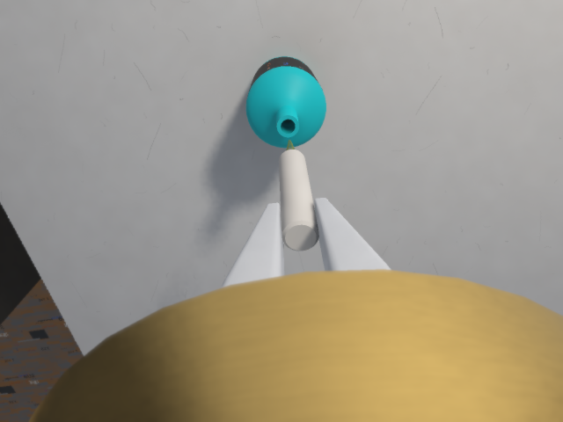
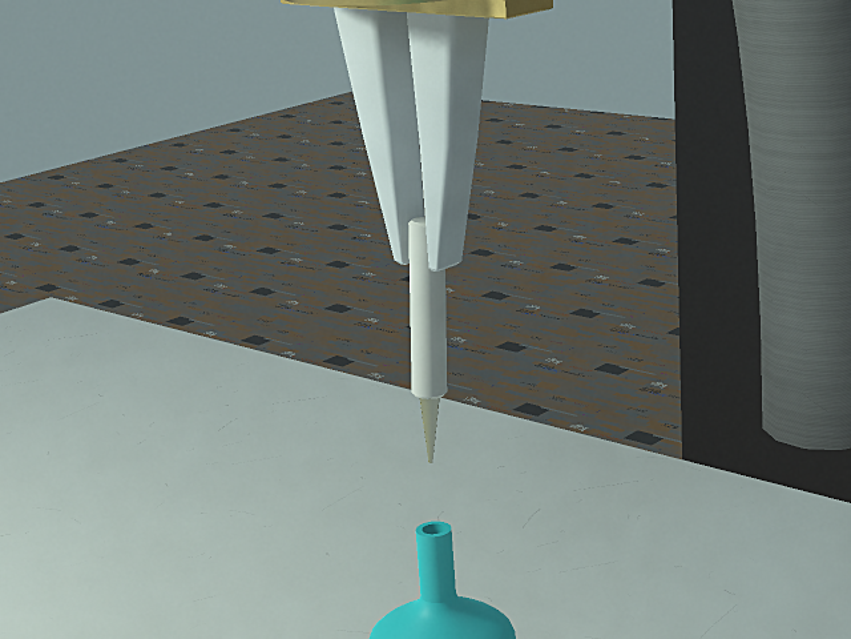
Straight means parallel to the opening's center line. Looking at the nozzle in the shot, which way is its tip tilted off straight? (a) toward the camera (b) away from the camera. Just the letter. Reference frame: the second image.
a
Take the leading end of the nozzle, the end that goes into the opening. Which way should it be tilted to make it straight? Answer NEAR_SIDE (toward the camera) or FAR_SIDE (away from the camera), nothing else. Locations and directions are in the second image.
FAR_SIDE
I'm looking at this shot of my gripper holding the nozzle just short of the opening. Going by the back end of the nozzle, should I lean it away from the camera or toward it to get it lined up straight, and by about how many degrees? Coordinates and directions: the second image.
Toward the camera, 3°
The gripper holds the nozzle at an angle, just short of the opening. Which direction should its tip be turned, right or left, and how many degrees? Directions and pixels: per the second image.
Right, 3 degrees
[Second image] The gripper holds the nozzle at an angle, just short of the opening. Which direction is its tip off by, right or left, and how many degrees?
Left, 3 degrees
